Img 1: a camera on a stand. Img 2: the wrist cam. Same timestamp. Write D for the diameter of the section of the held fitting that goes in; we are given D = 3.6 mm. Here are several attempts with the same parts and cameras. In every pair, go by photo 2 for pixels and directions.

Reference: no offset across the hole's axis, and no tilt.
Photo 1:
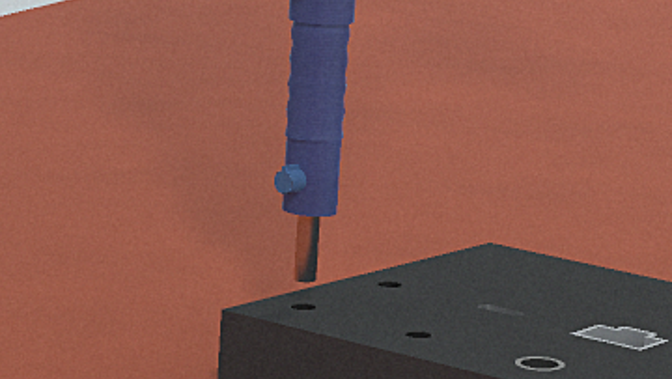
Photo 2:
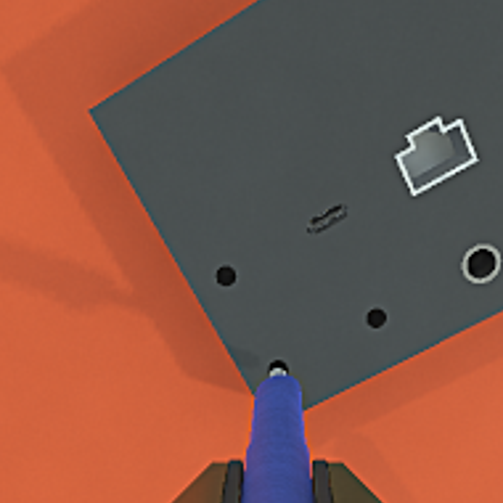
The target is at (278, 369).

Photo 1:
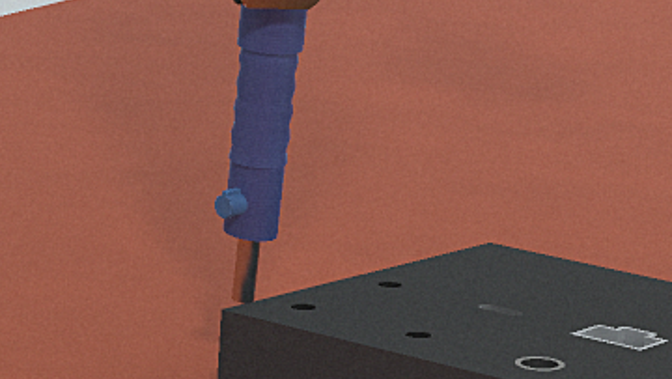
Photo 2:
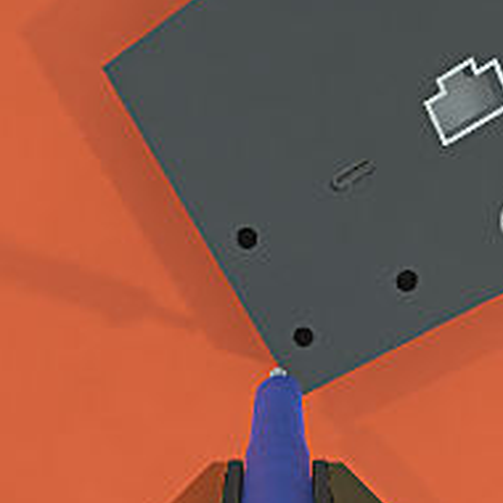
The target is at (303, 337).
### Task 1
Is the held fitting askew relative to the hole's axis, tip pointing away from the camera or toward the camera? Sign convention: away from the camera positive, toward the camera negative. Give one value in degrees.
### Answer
+2

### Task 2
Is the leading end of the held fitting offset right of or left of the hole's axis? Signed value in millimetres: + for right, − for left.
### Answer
-3

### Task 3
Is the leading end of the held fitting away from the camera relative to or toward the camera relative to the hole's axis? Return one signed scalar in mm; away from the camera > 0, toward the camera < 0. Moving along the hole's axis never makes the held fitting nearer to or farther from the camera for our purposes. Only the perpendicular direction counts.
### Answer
+9

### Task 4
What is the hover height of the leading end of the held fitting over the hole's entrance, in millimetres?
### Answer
0 mm

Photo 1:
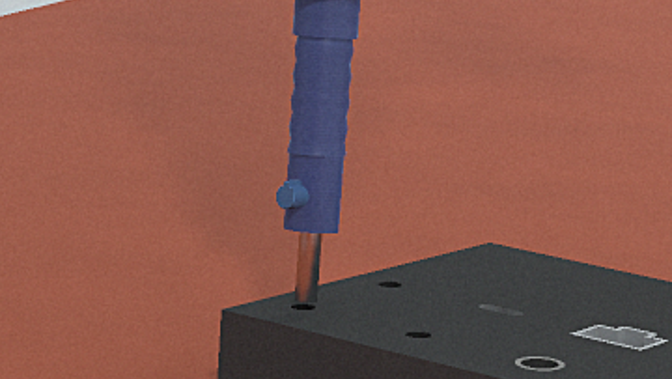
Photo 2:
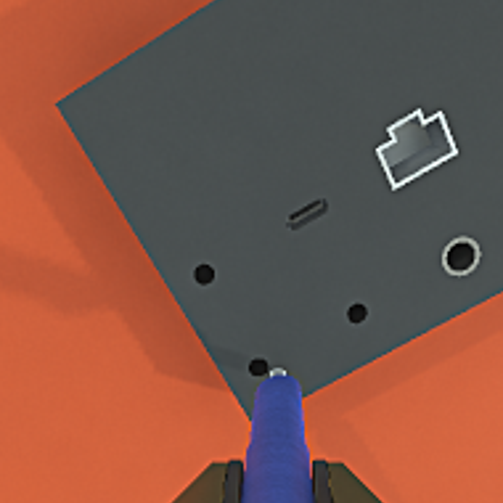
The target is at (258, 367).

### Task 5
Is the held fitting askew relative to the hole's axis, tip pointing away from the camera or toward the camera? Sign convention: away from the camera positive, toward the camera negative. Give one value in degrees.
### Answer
+4

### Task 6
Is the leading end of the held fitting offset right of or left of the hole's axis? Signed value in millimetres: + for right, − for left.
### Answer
+4

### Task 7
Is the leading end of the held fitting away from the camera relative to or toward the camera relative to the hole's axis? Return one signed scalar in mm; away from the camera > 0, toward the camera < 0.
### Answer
+2

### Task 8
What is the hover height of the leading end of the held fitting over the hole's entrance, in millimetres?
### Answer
2 mm

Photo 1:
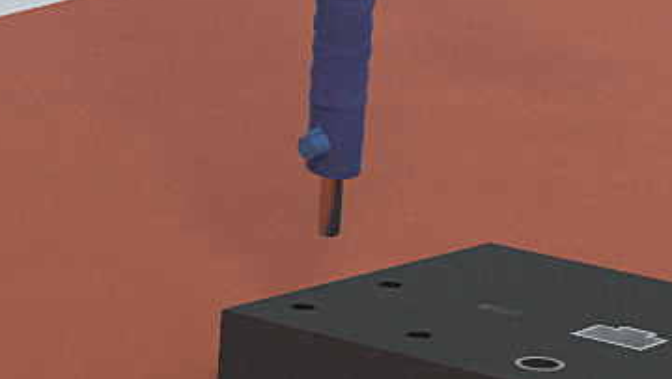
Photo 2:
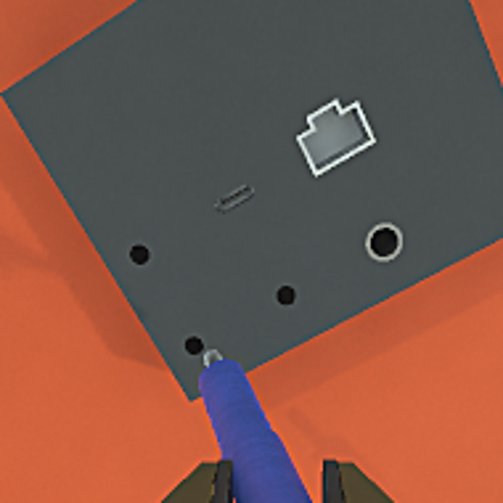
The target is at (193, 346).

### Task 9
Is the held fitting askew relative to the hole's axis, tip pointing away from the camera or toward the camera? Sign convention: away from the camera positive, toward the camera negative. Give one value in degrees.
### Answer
-1

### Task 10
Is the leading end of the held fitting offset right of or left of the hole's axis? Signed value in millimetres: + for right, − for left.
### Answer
+4

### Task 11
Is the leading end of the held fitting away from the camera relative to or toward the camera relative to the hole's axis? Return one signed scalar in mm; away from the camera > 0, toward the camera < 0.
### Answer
-3

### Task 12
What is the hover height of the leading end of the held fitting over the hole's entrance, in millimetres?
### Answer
13 mm

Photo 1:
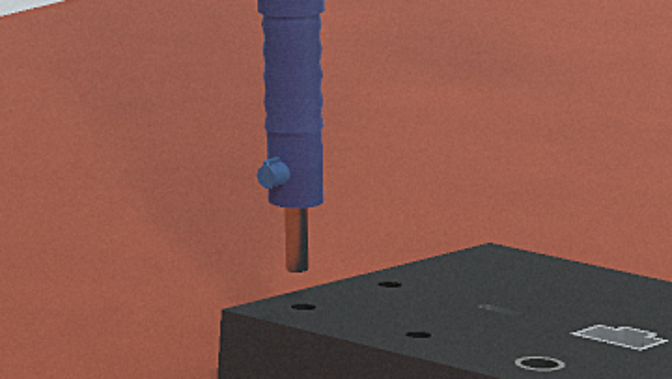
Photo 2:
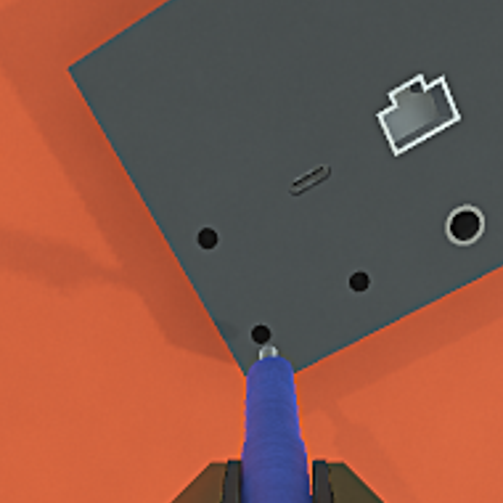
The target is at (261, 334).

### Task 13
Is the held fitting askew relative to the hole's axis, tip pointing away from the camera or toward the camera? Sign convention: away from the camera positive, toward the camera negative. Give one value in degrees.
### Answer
-6

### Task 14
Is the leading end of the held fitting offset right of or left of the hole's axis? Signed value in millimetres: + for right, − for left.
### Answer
+2

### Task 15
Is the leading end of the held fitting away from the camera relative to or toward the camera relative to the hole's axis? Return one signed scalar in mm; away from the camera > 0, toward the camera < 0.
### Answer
+2

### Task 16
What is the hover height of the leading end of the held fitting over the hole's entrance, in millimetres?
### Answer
7 mm

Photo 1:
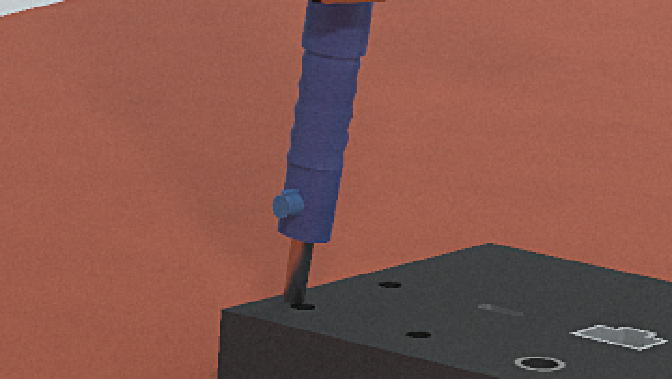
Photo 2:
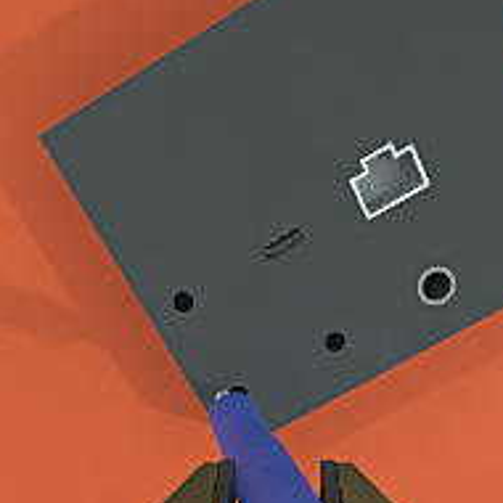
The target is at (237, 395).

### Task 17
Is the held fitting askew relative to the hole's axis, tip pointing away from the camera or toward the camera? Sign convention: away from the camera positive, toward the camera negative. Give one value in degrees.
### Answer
+3

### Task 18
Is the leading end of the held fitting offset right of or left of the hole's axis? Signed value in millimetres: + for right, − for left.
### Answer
-3

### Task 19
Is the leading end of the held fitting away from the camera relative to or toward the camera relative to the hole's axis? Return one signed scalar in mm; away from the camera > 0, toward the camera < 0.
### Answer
0

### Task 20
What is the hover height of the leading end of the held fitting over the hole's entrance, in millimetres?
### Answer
0 mm
